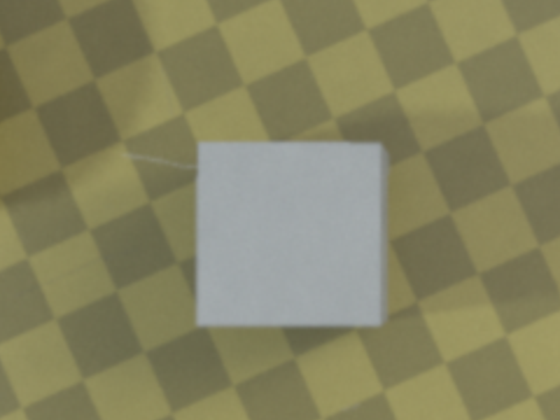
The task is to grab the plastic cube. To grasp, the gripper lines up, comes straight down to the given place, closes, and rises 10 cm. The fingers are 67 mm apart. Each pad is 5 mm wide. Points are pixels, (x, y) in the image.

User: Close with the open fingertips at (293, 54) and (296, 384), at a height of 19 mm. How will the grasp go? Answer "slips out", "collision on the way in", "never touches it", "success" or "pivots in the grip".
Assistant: success
